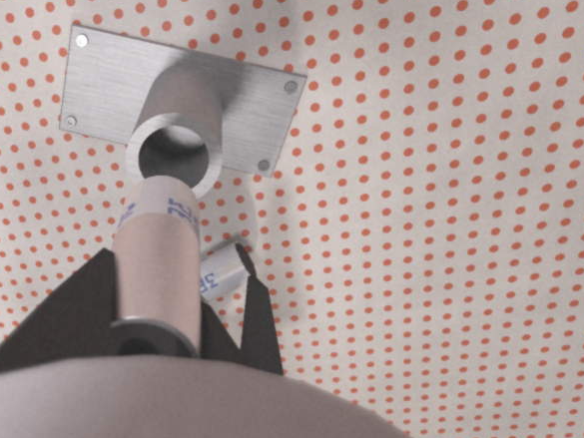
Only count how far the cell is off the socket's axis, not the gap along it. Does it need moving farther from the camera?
Yes.

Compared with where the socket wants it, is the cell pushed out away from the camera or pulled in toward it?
Pulled in

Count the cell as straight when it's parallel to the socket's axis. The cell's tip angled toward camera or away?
away

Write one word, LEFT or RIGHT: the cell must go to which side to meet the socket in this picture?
RIGHT
